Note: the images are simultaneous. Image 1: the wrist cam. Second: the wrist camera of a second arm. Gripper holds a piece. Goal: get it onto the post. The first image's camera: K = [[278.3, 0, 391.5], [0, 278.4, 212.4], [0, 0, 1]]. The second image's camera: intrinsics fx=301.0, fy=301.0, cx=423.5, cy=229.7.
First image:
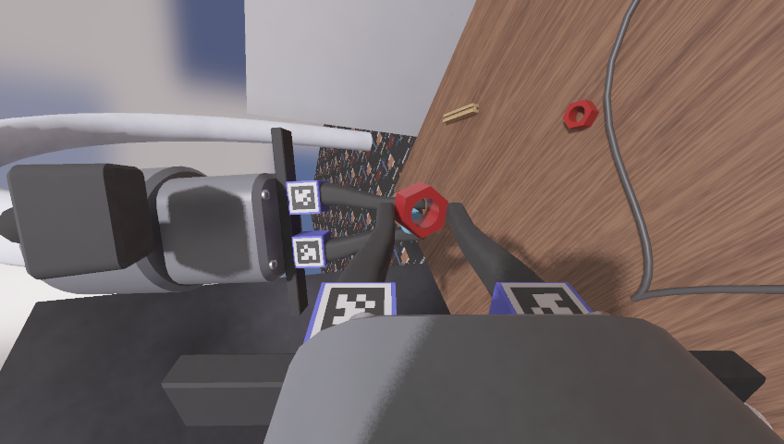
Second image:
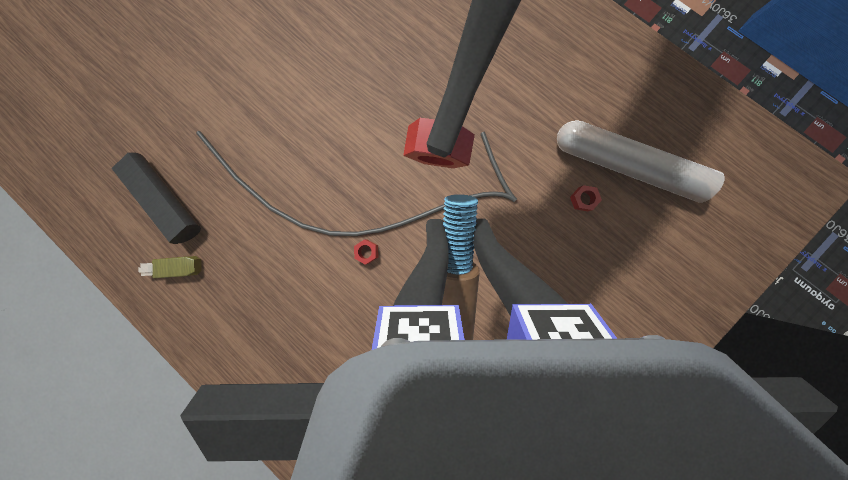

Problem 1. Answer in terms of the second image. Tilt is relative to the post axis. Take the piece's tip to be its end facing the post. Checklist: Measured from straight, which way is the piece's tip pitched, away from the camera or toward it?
The tip is pitched 20.4° toward the camera.

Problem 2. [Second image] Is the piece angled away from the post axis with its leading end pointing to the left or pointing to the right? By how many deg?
Left, 7.5°

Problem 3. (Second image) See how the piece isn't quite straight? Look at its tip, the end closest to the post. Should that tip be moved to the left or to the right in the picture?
Right

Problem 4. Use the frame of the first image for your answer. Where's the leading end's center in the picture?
[414, 206]

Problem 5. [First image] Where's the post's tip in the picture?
[412, 222]

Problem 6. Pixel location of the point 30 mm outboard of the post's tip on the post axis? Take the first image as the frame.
[419, 236]

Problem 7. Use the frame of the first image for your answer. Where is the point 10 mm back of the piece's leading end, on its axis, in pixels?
[425, 213]

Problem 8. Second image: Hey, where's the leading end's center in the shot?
[435, 160]

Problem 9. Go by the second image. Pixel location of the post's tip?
[461, 198]

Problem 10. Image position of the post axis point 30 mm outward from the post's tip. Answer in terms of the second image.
[467, 104]

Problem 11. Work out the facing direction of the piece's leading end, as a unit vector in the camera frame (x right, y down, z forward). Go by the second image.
[-0.17, 0.98, 0.04]

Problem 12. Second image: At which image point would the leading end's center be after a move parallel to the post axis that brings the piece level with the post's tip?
[434, 198]

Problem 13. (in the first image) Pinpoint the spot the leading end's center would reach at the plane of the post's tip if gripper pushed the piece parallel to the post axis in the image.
[411, 203]

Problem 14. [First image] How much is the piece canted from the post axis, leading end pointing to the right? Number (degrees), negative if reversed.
-19.9
